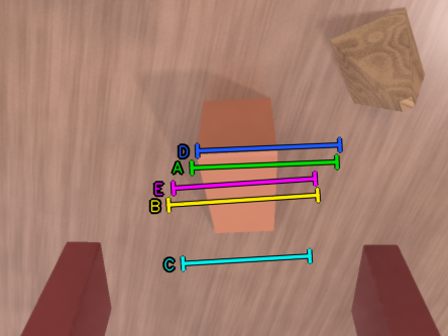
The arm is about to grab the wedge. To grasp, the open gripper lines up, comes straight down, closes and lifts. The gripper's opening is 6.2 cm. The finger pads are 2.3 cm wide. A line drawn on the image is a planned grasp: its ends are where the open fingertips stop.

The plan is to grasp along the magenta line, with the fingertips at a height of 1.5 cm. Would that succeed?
Yes.
